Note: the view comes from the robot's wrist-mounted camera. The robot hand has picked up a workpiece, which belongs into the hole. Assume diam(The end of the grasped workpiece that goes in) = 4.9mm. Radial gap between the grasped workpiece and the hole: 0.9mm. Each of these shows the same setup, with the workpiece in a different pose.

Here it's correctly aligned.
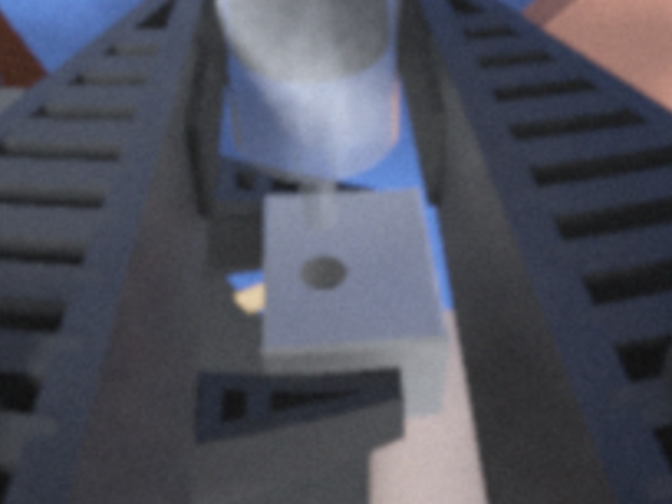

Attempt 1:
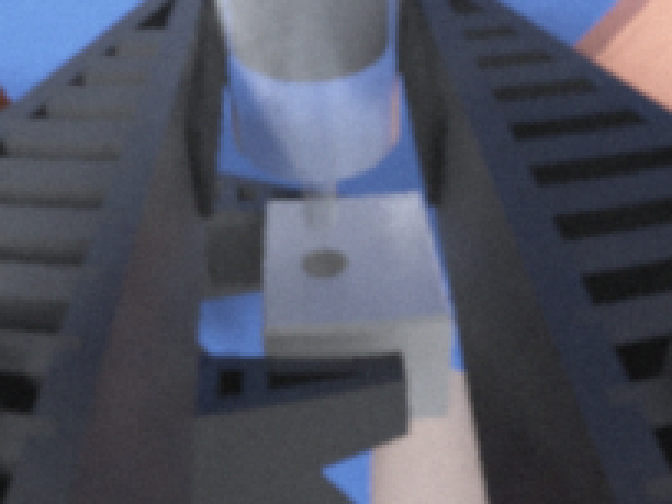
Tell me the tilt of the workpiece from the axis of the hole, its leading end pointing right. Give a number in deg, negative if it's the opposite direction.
0

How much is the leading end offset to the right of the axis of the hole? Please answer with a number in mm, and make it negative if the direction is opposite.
0

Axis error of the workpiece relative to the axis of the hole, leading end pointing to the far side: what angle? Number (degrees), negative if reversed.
10

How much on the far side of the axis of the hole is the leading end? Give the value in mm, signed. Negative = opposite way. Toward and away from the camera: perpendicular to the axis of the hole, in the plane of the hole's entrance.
-2
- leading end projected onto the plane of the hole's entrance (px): (323, 270)

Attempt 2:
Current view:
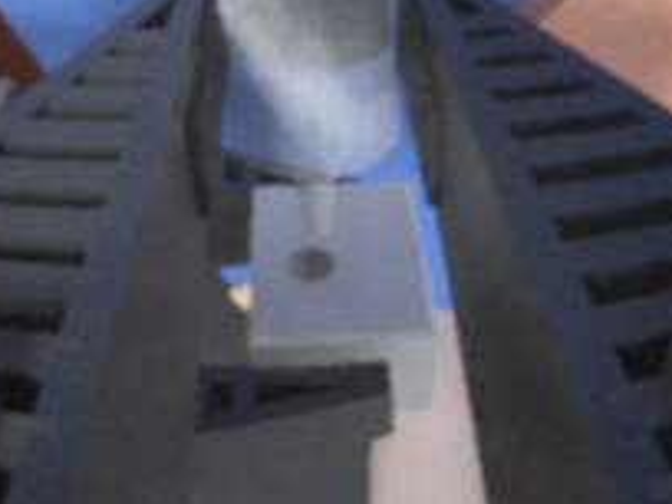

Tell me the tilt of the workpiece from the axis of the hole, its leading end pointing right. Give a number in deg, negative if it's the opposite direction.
-1

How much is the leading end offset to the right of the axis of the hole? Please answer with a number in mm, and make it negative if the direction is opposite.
1

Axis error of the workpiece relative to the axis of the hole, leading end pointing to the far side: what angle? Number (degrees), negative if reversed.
-4

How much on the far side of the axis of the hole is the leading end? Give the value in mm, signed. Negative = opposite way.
-2
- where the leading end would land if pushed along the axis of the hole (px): (319, 274)

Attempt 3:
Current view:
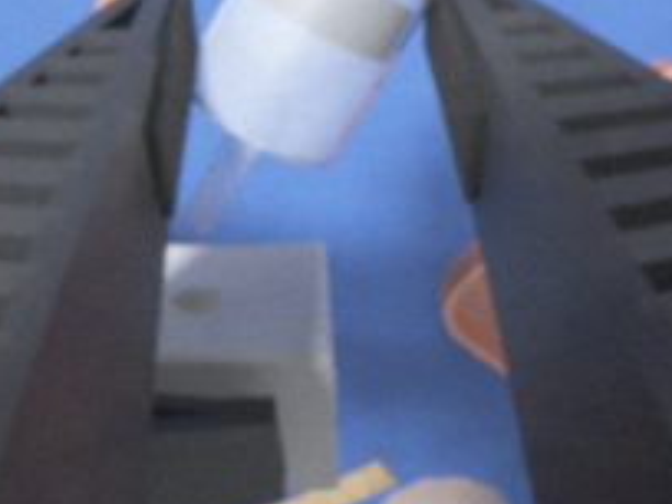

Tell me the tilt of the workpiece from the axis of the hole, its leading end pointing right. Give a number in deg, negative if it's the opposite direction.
-31

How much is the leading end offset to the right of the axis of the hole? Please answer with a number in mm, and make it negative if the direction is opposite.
1

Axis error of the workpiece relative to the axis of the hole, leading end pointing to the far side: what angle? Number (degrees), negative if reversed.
9

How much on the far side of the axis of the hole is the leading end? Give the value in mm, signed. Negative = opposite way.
2
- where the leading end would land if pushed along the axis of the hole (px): (201, 293)

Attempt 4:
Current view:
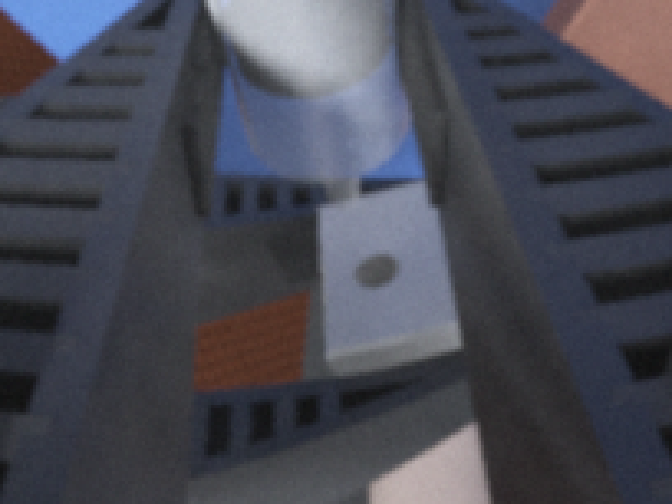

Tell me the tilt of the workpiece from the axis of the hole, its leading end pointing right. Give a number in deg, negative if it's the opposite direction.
-6

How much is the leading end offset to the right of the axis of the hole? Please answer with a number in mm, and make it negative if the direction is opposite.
0

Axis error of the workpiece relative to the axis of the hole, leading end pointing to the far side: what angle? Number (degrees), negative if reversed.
10

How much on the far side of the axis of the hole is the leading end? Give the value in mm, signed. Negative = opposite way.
2
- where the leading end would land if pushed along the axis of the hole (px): (371, 263)

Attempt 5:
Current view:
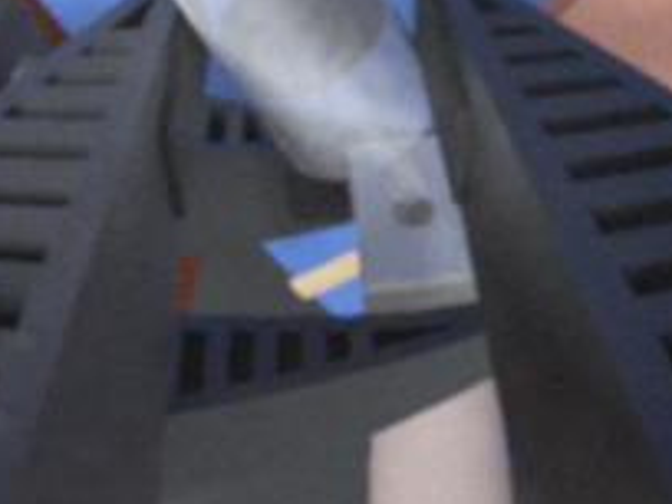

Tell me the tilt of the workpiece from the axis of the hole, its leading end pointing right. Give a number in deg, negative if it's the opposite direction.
20

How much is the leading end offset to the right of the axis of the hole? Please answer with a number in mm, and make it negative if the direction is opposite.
0

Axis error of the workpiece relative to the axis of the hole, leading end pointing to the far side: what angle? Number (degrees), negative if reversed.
6

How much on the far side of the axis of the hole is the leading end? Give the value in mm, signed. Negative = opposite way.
-4
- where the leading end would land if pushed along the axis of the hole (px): (412, 229)

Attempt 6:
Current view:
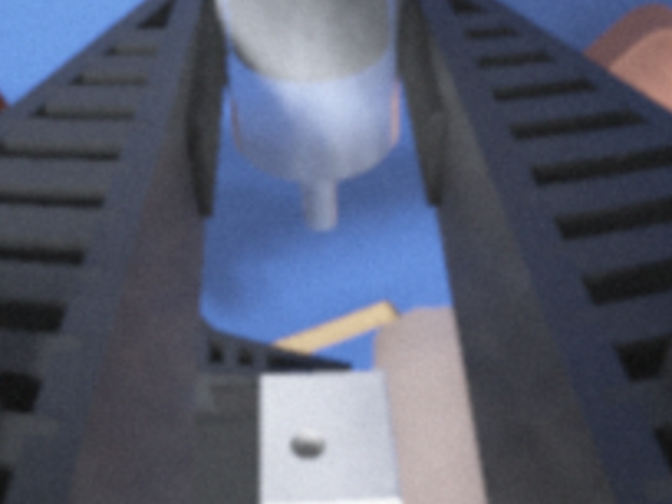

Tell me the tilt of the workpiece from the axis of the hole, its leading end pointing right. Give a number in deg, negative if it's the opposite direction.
0

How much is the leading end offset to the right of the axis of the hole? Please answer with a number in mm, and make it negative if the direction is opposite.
5

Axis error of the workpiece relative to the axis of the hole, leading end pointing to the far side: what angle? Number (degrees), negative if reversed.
0
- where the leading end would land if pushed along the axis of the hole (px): (333, 443)

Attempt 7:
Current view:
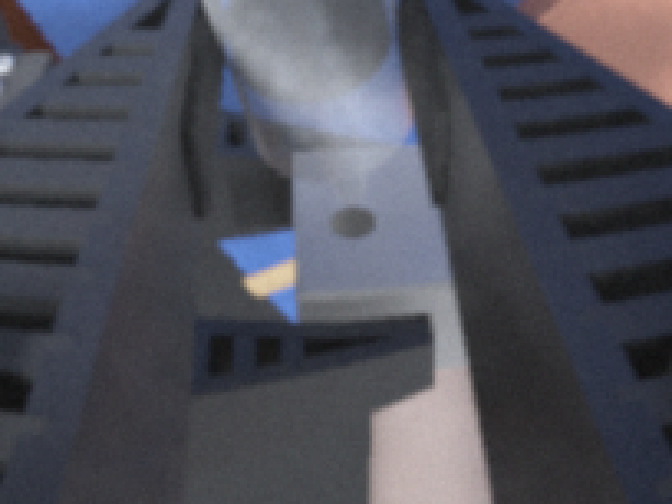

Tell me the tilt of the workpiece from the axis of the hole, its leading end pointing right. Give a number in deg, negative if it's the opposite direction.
8

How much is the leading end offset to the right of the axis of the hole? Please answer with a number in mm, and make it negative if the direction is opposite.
0

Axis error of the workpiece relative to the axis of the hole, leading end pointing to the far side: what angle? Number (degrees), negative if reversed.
11

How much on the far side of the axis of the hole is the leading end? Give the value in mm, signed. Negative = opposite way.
0
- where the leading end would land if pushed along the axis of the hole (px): (352, 223)
